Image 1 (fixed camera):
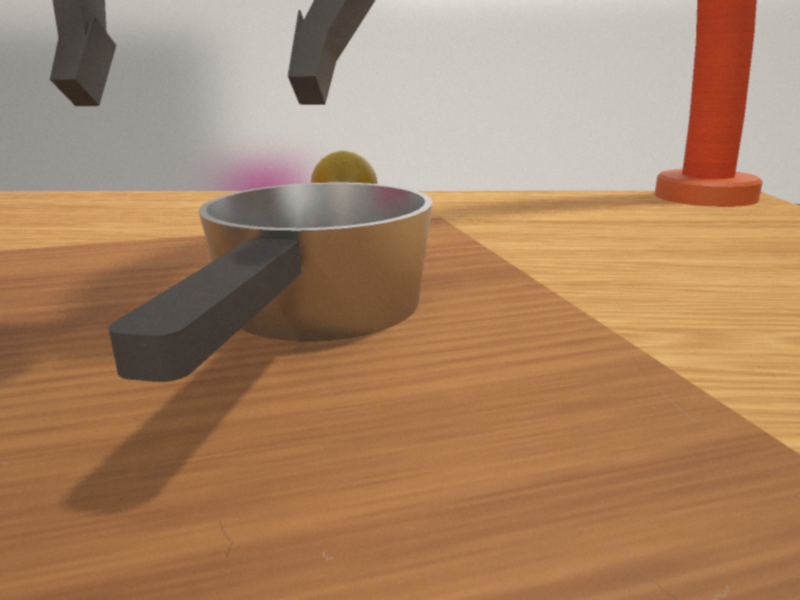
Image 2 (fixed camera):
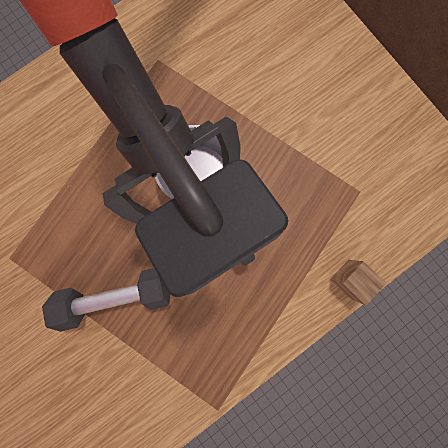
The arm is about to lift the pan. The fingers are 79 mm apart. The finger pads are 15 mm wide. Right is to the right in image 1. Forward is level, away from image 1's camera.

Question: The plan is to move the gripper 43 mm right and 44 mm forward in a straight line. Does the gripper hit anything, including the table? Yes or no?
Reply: No
